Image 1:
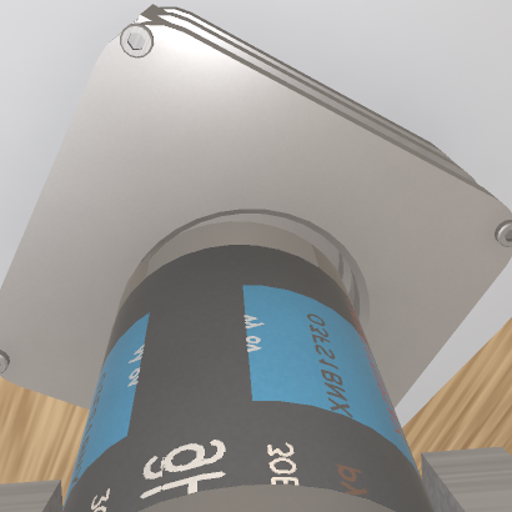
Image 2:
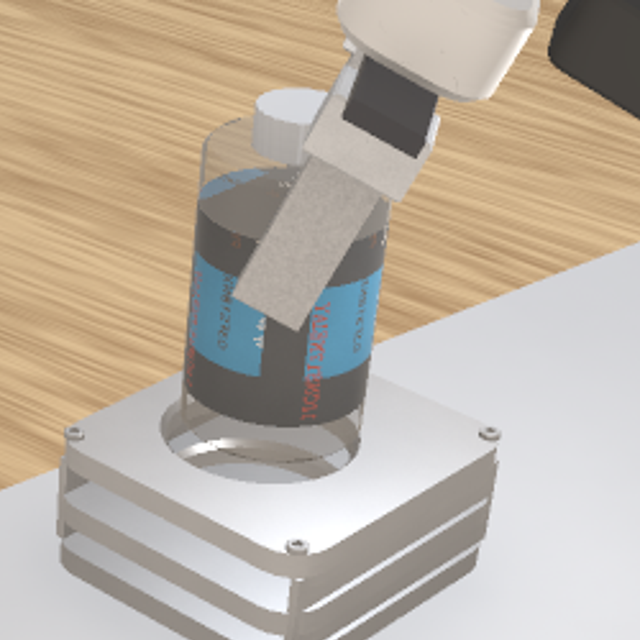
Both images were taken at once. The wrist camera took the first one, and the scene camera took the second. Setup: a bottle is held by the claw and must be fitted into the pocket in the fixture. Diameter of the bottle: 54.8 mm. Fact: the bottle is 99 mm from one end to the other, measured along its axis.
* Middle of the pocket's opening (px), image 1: (247, 322)
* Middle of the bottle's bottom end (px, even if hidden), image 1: (235, 321)
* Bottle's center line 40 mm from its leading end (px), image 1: (242, 454)
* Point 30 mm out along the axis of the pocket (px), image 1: (255, 410)
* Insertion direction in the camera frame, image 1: [-0.07, -0.41, 0.91]
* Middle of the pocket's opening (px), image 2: (260, 432)
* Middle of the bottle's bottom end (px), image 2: (270, 420)
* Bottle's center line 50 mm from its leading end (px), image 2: (286, 269)
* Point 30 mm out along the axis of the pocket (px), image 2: (269, 343)
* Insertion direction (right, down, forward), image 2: [-0.04, 0.82, 0.57]
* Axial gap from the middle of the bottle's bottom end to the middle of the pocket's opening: 2.9 mm
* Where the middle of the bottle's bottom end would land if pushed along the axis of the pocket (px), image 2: (269, 428)
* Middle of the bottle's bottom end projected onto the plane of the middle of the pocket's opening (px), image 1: (235, 314)

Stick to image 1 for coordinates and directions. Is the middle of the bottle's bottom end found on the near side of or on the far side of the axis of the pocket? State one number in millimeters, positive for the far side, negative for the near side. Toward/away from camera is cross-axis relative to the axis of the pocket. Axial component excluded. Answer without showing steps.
-2.4

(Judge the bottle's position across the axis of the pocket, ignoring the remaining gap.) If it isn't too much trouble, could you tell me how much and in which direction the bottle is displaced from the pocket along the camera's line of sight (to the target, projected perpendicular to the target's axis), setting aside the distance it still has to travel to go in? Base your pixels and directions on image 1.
2.4 mm toward the camera

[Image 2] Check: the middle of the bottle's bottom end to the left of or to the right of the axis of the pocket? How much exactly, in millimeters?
Right, 2.6 mm

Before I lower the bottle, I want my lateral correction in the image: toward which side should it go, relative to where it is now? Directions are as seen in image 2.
The left.
